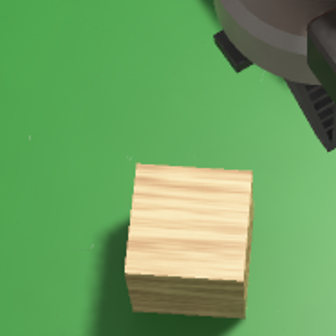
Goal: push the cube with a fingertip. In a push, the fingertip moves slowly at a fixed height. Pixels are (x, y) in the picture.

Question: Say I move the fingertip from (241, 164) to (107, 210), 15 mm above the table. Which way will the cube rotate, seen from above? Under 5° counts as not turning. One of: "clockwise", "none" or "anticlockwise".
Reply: anticlockwise
